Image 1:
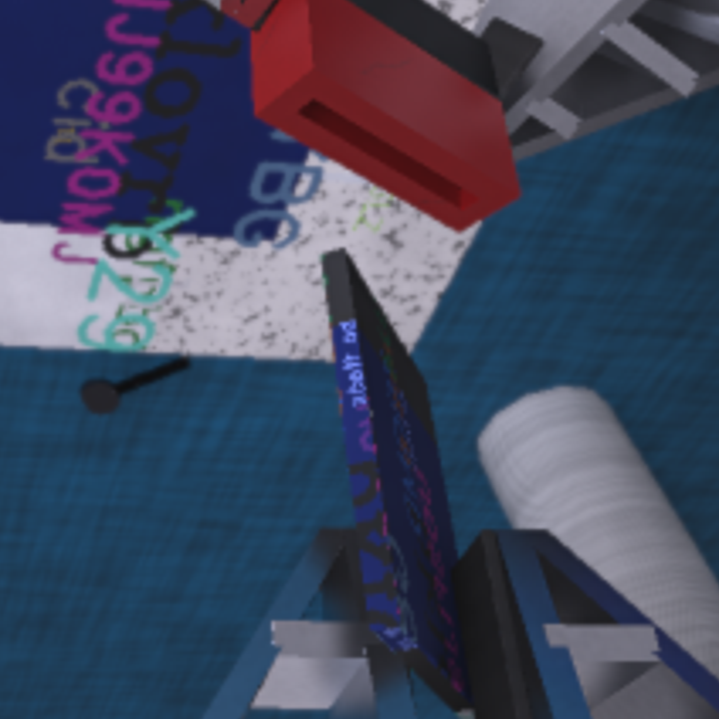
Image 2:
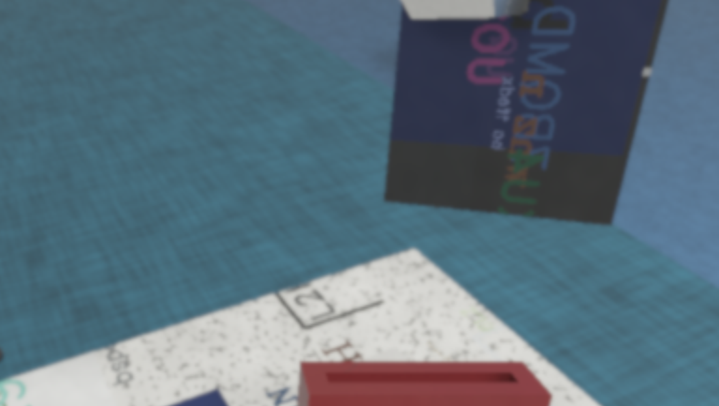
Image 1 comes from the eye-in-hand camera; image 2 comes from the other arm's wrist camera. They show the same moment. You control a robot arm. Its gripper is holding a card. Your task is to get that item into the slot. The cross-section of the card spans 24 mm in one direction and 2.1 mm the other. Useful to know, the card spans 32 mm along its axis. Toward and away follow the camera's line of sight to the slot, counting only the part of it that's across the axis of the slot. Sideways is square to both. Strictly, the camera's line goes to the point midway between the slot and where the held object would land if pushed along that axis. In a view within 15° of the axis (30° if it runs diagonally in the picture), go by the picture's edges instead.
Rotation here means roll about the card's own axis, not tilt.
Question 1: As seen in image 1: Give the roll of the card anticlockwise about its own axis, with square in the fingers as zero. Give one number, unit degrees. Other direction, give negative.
+29
